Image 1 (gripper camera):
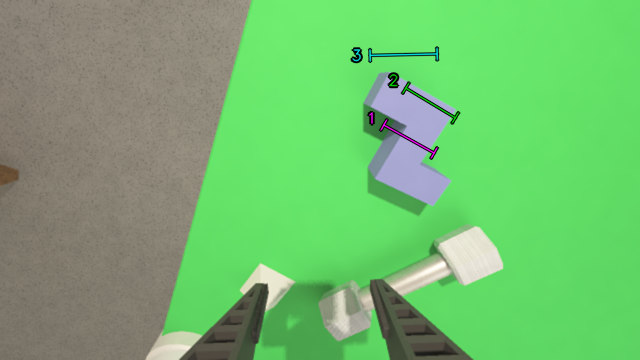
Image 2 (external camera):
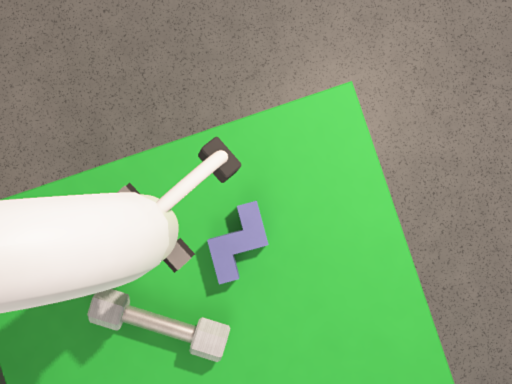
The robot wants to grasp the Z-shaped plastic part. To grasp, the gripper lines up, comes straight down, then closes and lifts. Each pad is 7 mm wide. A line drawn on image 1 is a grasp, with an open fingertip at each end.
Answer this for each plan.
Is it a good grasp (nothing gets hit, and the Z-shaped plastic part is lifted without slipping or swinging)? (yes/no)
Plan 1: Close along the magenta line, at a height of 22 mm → yes
